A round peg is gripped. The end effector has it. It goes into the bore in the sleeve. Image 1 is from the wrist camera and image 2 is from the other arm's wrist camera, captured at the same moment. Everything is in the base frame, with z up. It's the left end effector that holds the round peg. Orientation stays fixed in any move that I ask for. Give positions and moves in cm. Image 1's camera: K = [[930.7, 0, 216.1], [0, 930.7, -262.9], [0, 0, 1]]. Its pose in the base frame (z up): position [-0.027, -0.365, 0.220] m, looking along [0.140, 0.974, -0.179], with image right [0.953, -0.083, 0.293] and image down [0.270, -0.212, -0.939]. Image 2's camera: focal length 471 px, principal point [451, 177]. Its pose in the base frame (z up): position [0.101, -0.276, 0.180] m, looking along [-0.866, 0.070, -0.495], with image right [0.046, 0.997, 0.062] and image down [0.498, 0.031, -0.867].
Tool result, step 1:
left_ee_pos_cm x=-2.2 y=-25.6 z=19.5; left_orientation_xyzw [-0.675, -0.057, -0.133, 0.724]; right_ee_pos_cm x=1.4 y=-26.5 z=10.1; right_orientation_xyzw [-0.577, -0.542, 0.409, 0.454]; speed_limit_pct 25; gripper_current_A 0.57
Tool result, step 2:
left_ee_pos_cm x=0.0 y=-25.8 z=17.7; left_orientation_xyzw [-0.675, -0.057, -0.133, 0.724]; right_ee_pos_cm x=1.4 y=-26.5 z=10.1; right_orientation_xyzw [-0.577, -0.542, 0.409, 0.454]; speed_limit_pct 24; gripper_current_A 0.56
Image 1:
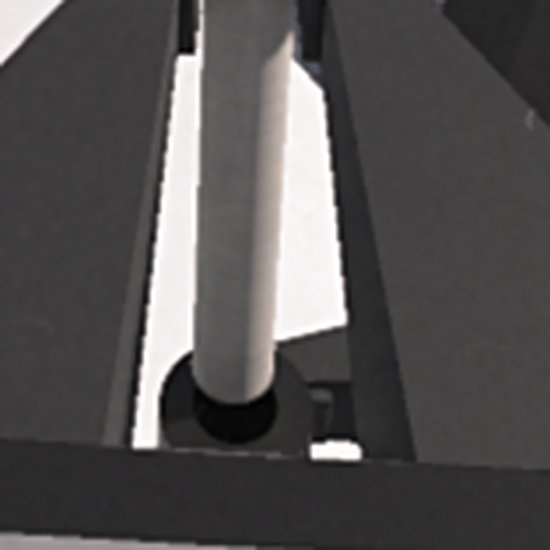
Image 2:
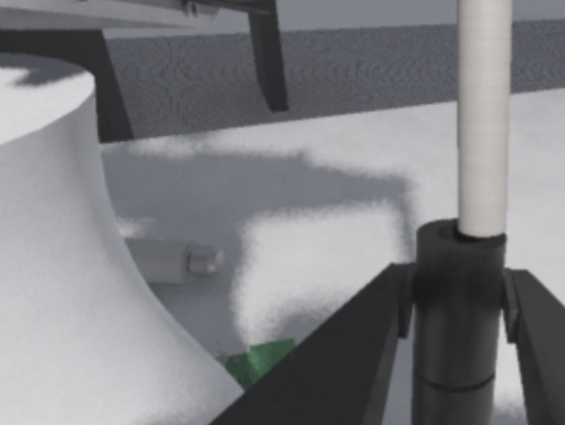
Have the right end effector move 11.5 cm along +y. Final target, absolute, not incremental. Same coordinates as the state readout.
x=1.4 y=-15.0 z=10.1
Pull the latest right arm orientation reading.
[-0.577, -0.542, 0.409, 0.454]
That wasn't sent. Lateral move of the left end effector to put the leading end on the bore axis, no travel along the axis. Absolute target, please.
x=0.0 y=-26.3 z=17.7
